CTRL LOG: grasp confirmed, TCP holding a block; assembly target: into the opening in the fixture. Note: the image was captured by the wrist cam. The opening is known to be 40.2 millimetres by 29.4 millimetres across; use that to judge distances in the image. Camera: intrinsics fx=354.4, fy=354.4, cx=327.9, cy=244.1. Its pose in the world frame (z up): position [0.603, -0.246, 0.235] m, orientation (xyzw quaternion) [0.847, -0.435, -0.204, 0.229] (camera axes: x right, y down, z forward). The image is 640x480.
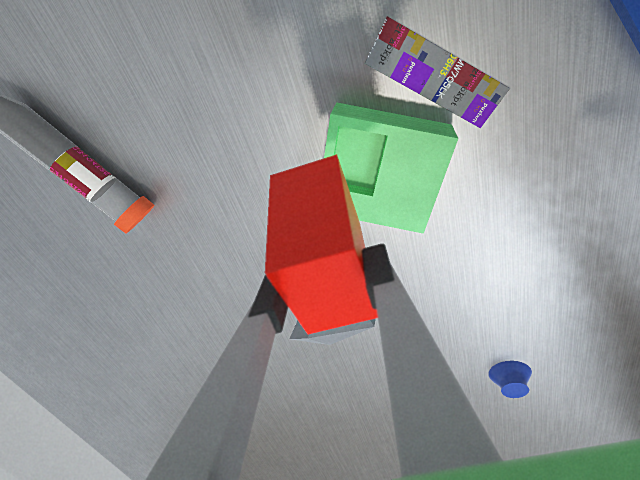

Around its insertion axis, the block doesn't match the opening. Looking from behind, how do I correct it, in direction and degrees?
Clockwise by 25°
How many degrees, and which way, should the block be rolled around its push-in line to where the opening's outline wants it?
25° clockwise.
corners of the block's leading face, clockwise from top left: (270, 174), (337, 153), (359, 222), (303, 238)
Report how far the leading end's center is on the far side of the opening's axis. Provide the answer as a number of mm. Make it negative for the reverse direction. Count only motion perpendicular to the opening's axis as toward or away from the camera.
-6.8
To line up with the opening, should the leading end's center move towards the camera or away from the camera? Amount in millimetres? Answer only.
6.8 mm away
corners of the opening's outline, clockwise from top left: (338, 126), (387, 135), (372, 196), (328, 187)
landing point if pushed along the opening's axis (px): (338, 146)
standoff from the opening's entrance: 70.4 mm
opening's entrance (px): (356, 163)
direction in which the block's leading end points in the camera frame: [-0.08, -0.71, 0.70]
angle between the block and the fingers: 23°
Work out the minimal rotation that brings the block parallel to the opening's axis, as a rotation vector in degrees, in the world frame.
[-17, 2, 0]
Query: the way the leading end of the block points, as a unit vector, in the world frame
[0.03, 0.29, -0.96]
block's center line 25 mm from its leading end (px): (322, 240)
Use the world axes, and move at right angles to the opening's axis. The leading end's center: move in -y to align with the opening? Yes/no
yes
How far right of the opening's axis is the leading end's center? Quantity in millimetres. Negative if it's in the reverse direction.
-13.5
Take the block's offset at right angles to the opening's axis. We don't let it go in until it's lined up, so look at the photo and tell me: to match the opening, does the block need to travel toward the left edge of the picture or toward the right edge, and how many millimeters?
Toward the right edge, 13.5 mm
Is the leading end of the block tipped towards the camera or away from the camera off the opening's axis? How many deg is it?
8° towards
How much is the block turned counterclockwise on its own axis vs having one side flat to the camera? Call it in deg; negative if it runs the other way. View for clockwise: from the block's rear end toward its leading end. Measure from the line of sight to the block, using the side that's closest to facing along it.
14
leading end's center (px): (318, 200)
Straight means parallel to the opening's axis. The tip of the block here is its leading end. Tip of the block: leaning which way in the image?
Left
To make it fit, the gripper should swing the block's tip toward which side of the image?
Right
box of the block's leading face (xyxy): [270, 153, 359, 238]
